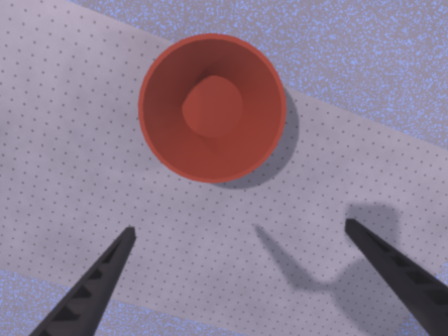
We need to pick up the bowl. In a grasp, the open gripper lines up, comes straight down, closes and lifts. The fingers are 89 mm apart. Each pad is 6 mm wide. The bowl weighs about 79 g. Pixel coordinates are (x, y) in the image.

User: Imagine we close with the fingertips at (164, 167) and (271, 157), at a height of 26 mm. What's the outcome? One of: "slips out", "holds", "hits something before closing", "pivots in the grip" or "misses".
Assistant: slips out
